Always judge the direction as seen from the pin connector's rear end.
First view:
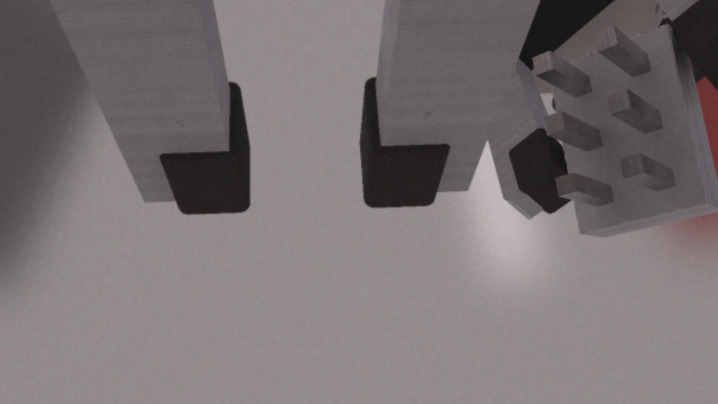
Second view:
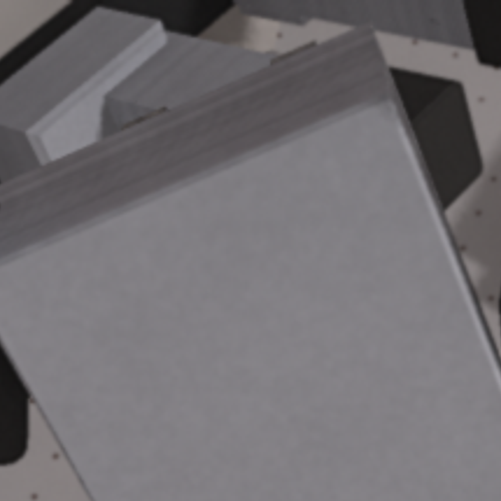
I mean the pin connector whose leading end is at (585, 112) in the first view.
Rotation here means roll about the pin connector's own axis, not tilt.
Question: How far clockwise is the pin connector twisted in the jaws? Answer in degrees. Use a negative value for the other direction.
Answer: -21.7
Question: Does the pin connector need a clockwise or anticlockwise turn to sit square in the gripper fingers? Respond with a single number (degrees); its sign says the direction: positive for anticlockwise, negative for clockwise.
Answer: -21.7
